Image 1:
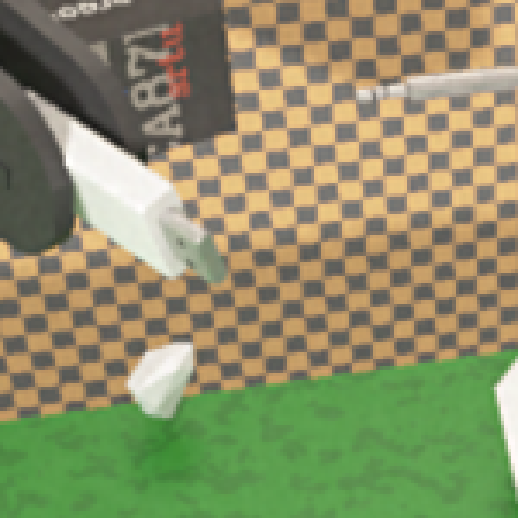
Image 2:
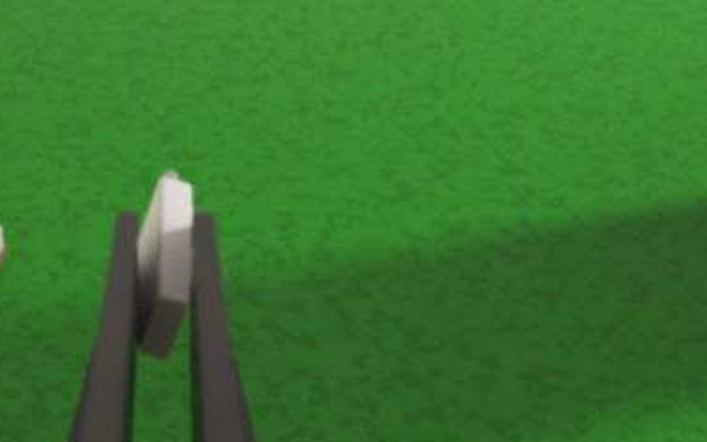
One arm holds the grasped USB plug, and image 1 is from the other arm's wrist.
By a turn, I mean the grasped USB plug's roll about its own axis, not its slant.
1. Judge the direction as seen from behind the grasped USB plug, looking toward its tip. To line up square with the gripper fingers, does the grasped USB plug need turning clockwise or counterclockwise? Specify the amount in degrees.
Counterclockwise, 16°
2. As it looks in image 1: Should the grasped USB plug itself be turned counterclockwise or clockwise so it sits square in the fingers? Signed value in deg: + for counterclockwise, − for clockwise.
-16
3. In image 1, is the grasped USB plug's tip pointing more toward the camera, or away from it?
Toward
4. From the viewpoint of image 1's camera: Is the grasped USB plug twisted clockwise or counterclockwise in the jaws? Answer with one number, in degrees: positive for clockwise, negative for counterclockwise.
-16
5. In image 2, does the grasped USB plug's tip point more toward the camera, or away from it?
Away
